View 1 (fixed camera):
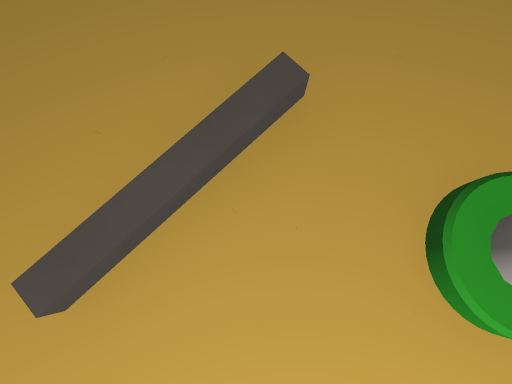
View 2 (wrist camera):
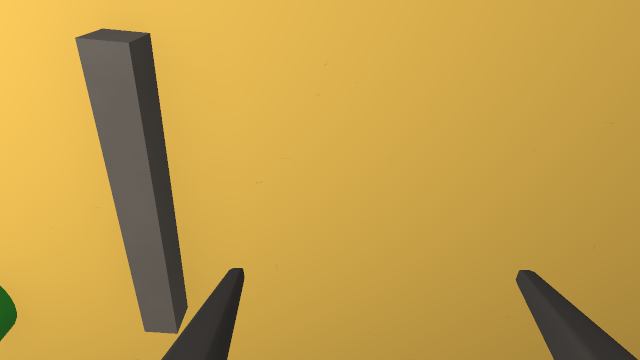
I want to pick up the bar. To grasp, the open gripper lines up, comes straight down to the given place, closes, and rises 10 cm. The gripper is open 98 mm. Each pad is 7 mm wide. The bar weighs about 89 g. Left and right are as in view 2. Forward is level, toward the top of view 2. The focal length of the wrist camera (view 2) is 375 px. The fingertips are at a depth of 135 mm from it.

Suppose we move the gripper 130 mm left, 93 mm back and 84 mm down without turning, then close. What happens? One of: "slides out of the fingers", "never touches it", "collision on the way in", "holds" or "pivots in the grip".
holds

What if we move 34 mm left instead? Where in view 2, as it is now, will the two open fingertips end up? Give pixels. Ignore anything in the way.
(151, 272) and (422, 274)

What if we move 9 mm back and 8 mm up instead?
(242, 308) and (520, 311)
